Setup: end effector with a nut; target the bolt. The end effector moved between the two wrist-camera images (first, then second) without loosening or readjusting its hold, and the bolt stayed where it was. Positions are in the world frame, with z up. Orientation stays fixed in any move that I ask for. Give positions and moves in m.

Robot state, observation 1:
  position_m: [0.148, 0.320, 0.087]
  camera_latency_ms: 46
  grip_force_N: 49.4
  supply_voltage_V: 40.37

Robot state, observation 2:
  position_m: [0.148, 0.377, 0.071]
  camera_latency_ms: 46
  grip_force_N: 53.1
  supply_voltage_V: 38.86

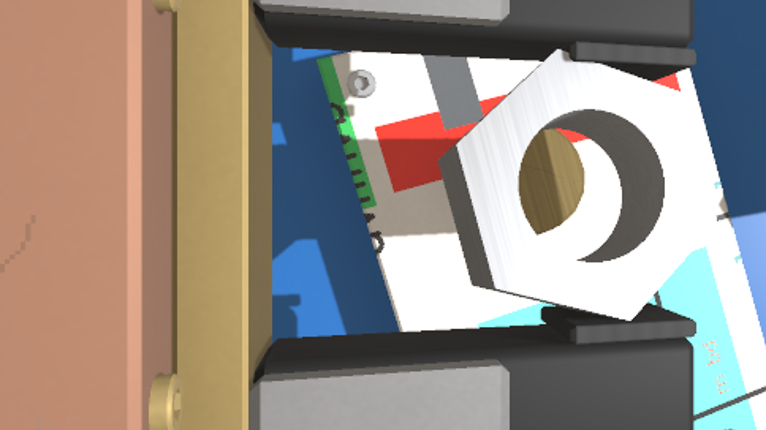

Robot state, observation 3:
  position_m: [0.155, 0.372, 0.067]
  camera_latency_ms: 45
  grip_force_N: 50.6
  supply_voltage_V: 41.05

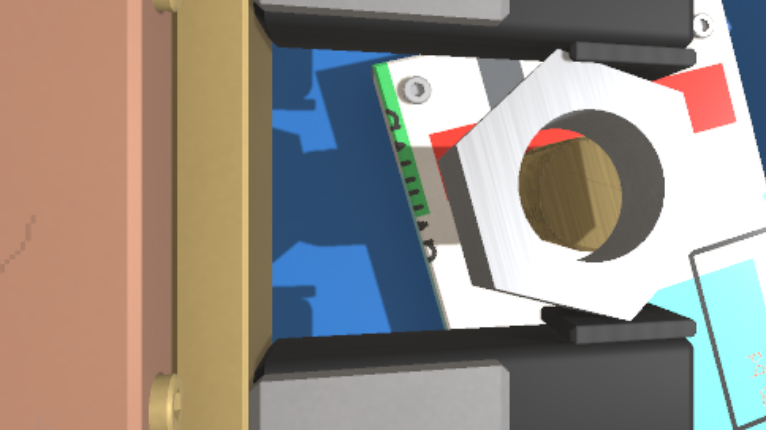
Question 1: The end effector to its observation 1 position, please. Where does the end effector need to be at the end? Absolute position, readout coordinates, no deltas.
[0.148, 0.320, 0.087]
